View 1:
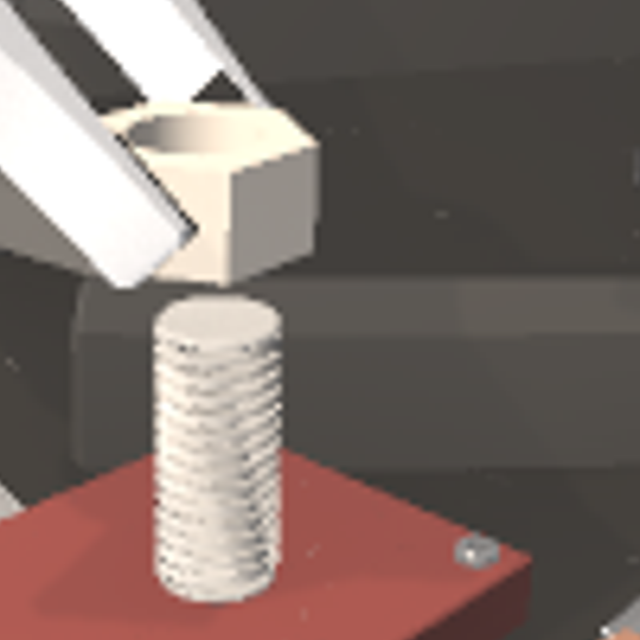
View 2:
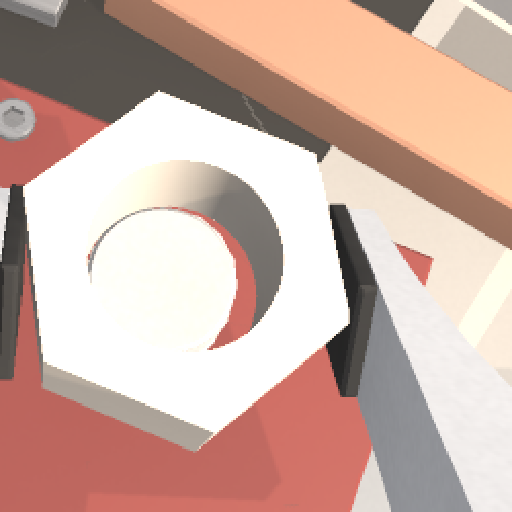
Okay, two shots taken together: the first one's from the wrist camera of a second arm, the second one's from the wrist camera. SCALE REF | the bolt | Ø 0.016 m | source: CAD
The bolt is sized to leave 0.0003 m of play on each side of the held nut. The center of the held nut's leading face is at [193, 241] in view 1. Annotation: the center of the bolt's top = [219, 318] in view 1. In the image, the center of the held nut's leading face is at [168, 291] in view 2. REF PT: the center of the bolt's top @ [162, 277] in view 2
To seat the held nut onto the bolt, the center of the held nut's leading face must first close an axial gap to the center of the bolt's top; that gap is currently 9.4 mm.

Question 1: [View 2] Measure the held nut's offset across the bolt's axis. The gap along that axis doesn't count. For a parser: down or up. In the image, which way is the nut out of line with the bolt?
down
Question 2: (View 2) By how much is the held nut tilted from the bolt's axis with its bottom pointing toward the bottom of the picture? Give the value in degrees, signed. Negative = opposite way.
0.0
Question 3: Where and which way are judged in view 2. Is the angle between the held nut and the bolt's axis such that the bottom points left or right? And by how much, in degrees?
0.0°
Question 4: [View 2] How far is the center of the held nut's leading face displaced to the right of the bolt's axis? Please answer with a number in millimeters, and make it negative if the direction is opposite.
0
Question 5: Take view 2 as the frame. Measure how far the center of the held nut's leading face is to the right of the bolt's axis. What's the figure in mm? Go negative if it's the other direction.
0
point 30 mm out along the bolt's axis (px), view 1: [221, 80]
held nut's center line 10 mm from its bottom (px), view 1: [193, 162]
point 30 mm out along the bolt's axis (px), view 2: [198, 186]
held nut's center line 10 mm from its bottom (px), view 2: [180, 264]
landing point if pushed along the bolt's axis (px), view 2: [159, 312]
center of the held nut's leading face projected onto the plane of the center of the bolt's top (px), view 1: [193, 313]
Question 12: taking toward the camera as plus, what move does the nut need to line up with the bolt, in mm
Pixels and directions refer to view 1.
+2 mm
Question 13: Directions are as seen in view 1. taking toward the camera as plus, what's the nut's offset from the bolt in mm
-2 mm
